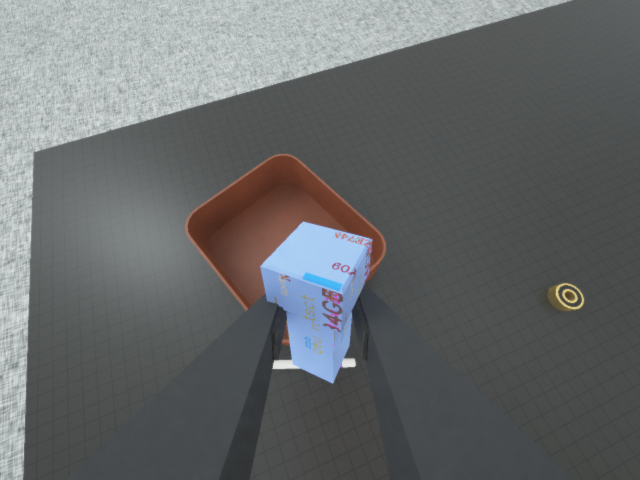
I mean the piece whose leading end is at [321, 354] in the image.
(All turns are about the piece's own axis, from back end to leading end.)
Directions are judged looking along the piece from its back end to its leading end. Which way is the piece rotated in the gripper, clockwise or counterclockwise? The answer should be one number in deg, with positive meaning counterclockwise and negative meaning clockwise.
-26

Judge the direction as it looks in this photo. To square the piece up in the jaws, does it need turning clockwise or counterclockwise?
Counterclockwise

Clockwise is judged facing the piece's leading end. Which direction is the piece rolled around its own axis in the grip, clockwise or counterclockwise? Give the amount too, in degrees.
Counterclockwise, 26°
